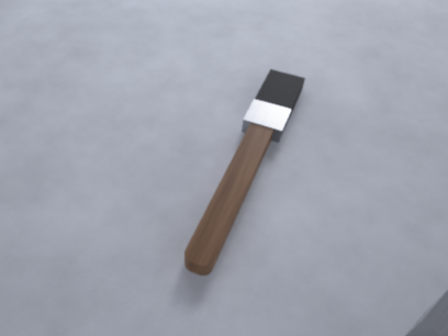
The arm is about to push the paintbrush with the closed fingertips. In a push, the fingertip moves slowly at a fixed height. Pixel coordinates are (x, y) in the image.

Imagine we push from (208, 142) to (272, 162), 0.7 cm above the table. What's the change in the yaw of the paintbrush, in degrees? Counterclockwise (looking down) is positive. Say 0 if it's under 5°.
22
